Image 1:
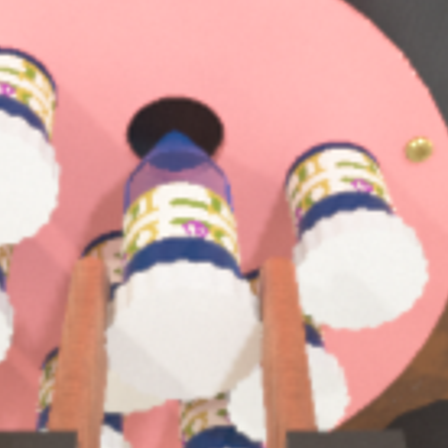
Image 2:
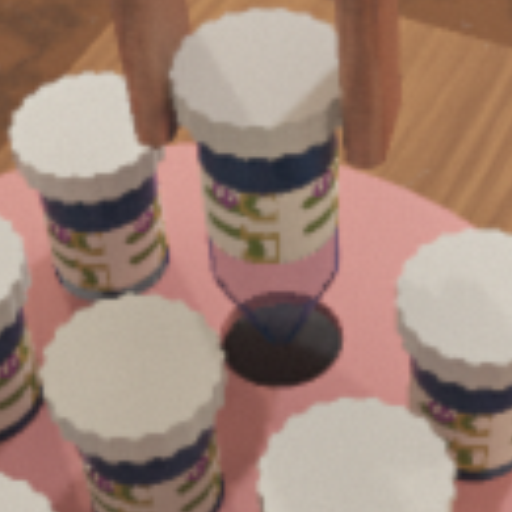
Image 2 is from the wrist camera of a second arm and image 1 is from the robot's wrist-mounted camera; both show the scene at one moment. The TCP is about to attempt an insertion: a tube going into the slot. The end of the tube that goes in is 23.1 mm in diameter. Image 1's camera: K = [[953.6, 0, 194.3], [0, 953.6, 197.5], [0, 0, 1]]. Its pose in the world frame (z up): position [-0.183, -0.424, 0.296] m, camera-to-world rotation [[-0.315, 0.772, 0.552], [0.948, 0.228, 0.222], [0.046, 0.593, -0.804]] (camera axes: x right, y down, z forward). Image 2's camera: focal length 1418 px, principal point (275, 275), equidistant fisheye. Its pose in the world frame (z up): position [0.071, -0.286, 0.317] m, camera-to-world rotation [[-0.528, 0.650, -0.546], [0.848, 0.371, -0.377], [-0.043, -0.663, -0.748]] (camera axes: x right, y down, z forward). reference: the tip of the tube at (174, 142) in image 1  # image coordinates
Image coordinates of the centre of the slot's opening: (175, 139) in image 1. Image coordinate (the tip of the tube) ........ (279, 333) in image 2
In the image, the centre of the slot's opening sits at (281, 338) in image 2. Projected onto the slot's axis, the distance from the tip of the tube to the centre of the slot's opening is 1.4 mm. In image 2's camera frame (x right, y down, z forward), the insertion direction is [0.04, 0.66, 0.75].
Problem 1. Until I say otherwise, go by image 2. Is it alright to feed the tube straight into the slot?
Yes. It's lined up and straight, so push it straight in.
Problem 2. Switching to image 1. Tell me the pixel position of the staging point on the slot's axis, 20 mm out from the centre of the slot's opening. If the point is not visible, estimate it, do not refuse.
(178, 189)
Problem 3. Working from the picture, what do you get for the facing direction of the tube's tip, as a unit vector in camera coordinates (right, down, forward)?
[-0.04, -0.60, 0.80]
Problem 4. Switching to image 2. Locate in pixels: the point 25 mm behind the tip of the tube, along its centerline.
(273, 243)
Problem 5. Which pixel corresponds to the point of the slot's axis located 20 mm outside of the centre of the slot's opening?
(276, 268)
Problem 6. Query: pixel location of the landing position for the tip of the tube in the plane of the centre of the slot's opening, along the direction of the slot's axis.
(280, 338)
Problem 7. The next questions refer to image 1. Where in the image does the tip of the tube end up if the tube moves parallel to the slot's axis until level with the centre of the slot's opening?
(174, 139)
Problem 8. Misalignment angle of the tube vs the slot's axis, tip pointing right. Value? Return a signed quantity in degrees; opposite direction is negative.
0
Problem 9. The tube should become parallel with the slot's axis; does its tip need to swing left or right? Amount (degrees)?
0°
